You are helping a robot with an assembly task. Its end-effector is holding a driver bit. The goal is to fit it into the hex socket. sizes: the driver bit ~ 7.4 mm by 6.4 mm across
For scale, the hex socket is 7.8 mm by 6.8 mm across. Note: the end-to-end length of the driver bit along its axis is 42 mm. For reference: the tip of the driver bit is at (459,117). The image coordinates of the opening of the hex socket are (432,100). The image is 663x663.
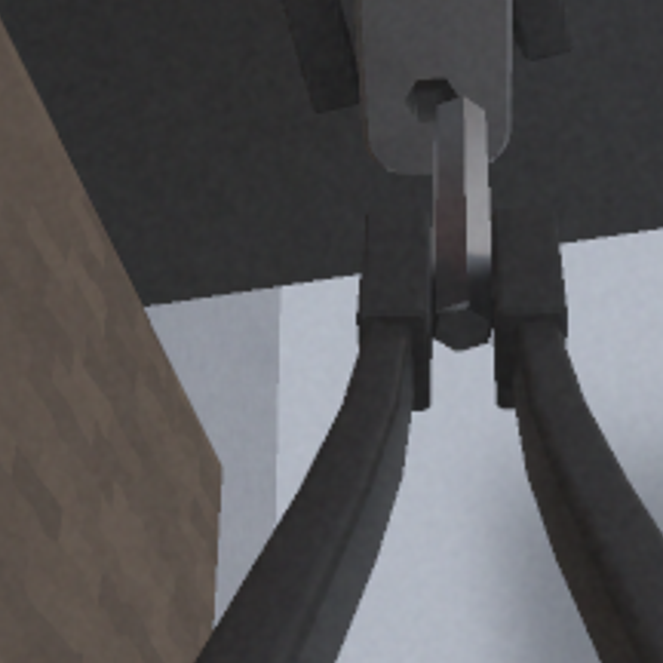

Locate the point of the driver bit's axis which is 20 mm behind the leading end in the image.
(460,205)

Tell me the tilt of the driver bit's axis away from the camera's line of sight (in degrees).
32°

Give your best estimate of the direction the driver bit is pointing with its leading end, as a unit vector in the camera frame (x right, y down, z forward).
[-0.02, -0.56, 0.83]

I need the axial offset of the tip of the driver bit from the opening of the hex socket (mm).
5 mm

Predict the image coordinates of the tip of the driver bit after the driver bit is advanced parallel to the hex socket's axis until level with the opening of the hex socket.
(456,100)

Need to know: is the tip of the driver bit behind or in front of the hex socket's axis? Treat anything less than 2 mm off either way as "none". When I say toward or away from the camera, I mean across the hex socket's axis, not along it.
none

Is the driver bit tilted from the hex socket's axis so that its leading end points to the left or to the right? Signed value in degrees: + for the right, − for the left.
5

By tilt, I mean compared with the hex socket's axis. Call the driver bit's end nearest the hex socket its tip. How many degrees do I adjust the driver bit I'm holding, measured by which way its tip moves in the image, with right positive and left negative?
-5°

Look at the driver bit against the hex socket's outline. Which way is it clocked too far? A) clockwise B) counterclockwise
B

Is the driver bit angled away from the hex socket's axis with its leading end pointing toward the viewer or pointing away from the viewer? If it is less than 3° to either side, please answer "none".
none
